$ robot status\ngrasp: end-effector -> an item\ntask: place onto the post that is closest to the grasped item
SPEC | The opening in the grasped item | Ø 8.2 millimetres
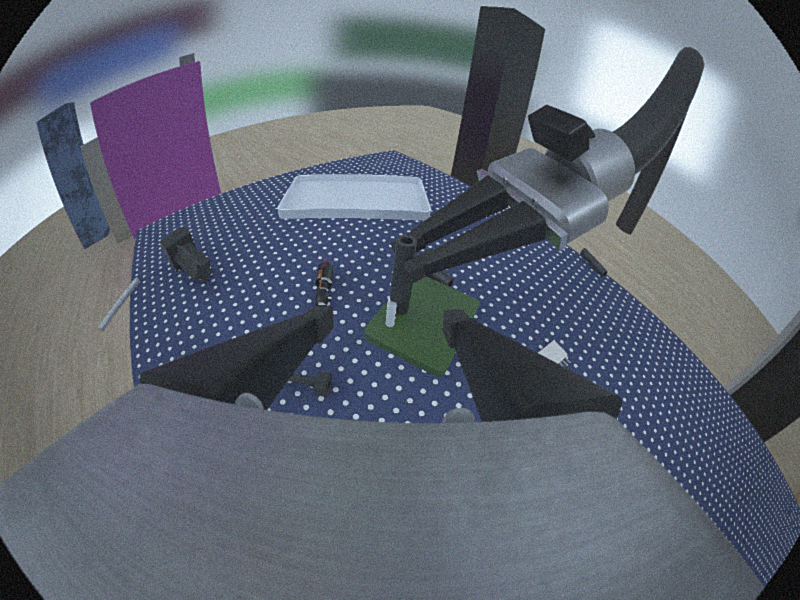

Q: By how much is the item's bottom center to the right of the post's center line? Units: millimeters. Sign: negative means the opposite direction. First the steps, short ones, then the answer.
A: Bottom at [398, 297], post at [392, 299]
Gap along the axis ≈ 2.8 mm
Pushed straight on, it lands at [397, 299]
Its miss has a component of 5.5 px right
Scale that way ≈ 1.31 px/mm
Offset = 5.5 / 1.31 = 4.2 mm
Answer: 4.2
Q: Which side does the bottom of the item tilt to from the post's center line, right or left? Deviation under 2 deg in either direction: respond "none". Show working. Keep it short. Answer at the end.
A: Bottom at [398, 297]
50 mm back along its center line: [406, 242]
If it were straight, that would be at [405, 242]
The difference has a component of 1.4 px right
At about 1.56 px/mm, that's 1.4 / 1.56 = 0.9 mm
Its top leans asin(0.9 / 50) = 1° that way, so its bottom points left
Answer: none
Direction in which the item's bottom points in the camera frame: [-0.11, 0.69, 0.72]
